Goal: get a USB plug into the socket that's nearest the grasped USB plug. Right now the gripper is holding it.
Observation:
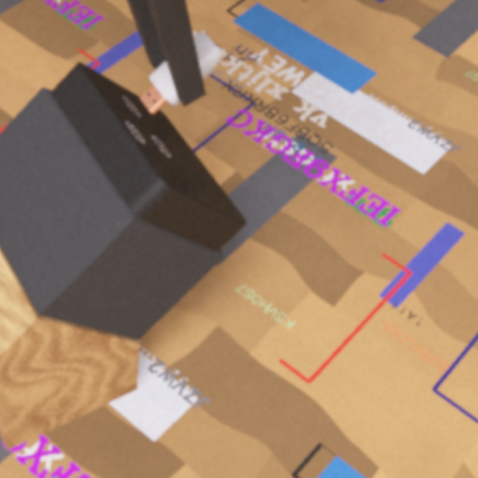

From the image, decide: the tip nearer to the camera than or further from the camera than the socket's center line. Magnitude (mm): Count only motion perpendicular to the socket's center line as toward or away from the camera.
Hard to tell from this view: somewhere between 7.0 mm nearer and 4.0 mm further. A closer look or another angle would help.
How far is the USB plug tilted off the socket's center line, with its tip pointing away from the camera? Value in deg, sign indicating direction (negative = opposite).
-3
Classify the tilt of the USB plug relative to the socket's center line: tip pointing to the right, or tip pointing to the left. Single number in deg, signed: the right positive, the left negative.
-3
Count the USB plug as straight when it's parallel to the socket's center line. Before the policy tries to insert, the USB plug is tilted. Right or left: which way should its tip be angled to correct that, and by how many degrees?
Right, 3 degrees
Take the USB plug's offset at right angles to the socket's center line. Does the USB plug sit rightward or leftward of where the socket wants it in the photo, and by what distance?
Leftward, 3.4 mm
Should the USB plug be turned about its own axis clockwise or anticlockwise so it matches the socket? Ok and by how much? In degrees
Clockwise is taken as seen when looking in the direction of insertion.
Can't tell exactly from this view: probably between 27° clockwise and 4° anticlockwise. I'd look again from closer, or from another side.
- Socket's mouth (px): (135, 132)
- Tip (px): (146, 106)
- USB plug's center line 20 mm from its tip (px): (190, 64)
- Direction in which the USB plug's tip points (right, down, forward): [-0.73, 0.67, 0.15]
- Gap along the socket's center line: 9.9 mm
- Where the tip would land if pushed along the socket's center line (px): (126, 127)
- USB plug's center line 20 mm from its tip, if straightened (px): (187, 62)
